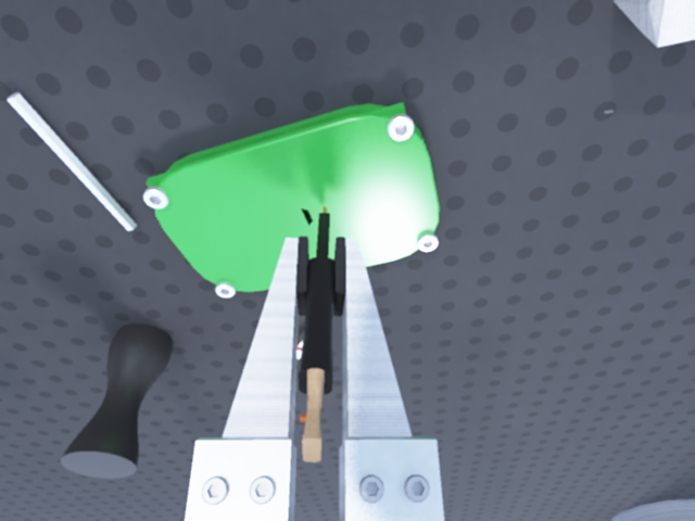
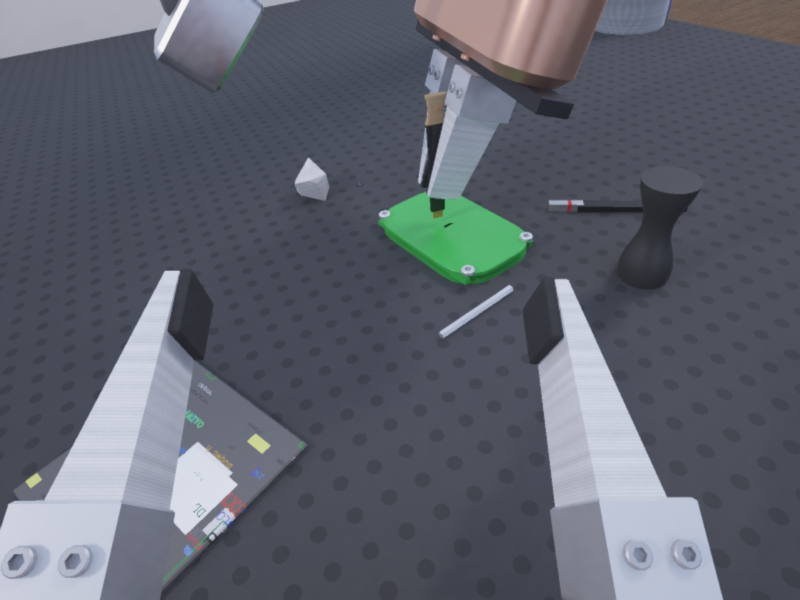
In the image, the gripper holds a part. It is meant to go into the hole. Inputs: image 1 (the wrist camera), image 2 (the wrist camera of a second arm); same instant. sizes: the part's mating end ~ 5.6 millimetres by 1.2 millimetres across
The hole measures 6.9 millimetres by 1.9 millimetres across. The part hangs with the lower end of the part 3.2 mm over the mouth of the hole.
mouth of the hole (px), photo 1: (307, 216)
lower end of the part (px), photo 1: (324, 212)
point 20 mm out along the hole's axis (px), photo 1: (304, 265)
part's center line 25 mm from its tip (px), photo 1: (321, 278)
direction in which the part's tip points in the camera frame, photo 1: [0.00, -0.71, 0.71]
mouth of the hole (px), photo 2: (448, 225)
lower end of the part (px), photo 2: (437, 217)
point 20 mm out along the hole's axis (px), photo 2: (447, 192)
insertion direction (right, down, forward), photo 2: [0.09, 0.74, 0.66]
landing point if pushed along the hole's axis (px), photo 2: (437, 222)
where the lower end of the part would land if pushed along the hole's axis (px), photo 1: (325, 205)
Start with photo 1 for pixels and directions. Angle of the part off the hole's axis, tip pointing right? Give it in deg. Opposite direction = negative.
1
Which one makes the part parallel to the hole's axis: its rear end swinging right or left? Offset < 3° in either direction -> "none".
none
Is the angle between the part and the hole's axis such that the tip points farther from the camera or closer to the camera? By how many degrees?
1° closer
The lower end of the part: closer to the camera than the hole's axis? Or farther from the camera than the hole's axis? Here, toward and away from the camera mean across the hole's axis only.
closer
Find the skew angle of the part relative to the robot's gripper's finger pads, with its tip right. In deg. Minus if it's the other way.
2
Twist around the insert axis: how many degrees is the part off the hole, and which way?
20°, clockwise
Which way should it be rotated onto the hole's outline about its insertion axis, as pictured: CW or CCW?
CCW
